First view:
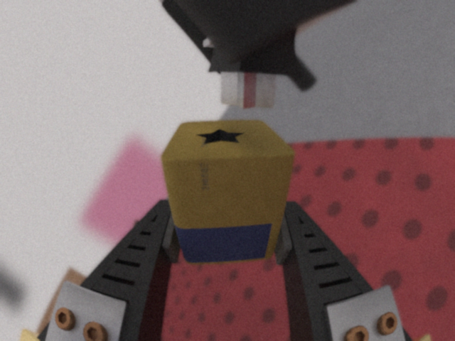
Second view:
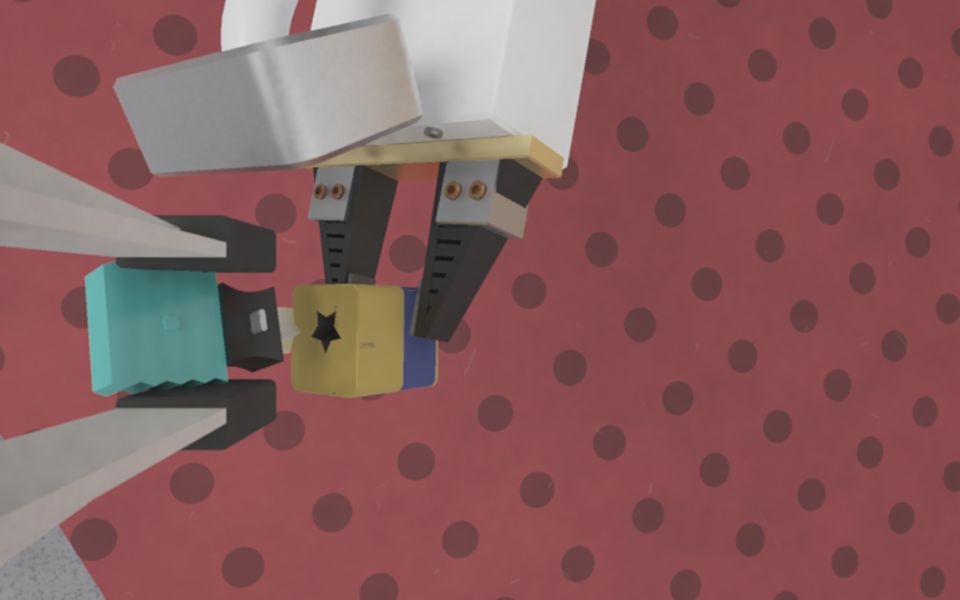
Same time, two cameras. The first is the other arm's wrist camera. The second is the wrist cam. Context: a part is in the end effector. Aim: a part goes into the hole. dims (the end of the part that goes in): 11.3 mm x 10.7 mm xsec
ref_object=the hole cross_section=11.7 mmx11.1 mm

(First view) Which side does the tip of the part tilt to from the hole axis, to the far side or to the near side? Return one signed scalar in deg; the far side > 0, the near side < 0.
2
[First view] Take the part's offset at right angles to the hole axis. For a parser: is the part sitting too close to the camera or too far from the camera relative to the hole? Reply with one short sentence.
It is too far from the camera.
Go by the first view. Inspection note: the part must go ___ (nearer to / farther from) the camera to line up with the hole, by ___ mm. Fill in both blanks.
Nearer to, 0.7 mm
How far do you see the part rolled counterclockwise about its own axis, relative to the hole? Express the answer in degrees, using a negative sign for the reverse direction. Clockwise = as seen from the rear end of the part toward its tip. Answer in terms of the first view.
16
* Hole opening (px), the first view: (220, 136)
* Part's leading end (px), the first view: (248, 104)
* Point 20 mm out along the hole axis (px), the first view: (219, 45)
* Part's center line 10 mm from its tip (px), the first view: (249, 58)
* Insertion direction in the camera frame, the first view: [0.01, 0.88, 0.47]
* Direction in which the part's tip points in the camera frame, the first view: [-0.01, 0.87, 0.50]
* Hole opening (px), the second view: (326, 330)
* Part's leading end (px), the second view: (287, 330)
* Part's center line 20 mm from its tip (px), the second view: (212, 329)
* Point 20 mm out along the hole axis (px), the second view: (257, 332)
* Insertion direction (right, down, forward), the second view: [0.58, 0.02, 0.81]
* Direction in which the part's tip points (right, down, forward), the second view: [0.59, 0.05, 0.80]
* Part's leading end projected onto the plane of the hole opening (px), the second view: (310, 329)
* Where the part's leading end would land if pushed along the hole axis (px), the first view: (247, 135)
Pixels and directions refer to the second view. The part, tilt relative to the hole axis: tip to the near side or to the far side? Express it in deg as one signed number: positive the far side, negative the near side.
-1
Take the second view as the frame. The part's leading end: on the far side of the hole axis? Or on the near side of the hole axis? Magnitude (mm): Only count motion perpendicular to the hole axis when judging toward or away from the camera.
Far side, 6.0 mm
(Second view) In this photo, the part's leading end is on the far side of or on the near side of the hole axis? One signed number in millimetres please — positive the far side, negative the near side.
6.0
